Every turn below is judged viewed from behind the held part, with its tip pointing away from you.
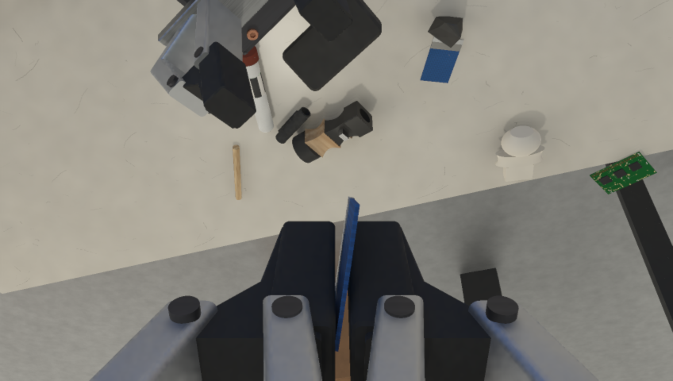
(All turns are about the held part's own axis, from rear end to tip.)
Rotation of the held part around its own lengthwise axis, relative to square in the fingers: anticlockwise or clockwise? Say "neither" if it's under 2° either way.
Clockwise
